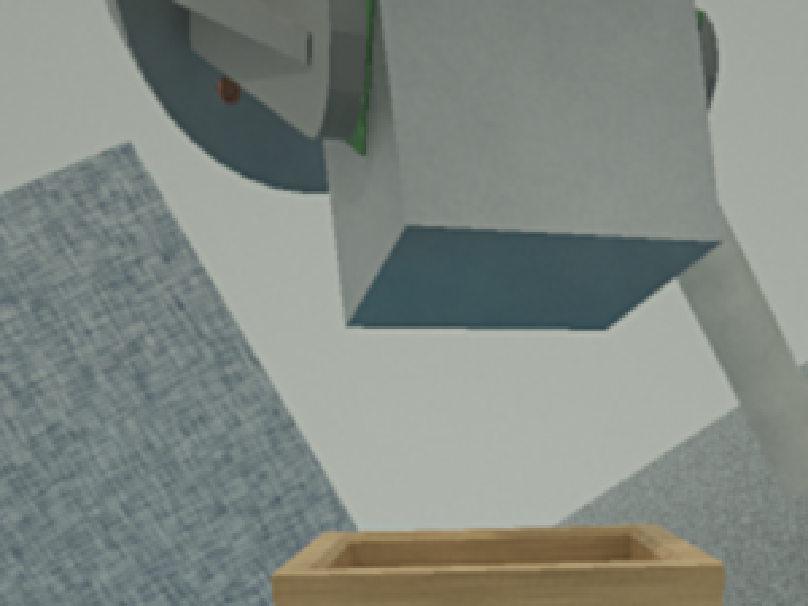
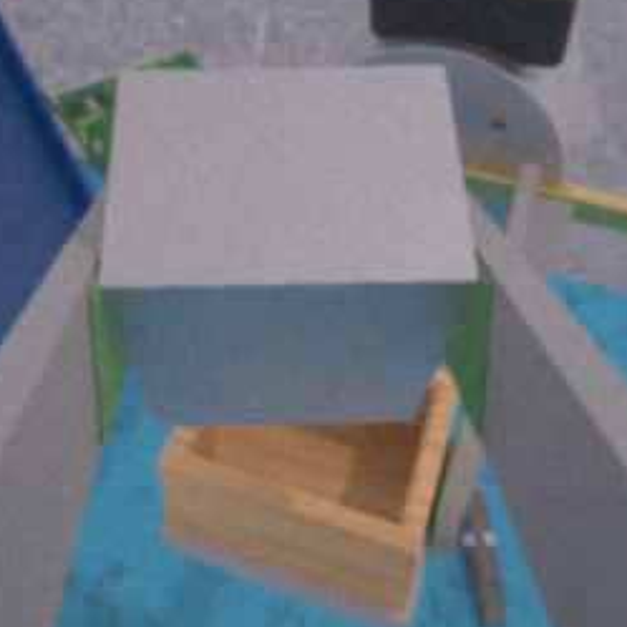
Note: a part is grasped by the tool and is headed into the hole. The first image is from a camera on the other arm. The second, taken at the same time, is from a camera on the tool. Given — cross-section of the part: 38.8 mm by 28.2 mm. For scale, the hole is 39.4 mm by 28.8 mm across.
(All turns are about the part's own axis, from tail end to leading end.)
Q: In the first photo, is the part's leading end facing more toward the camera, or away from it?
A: Toward

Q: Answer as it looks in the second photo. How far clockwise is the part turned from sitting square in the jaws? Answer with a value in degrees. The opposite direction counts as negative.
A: 0
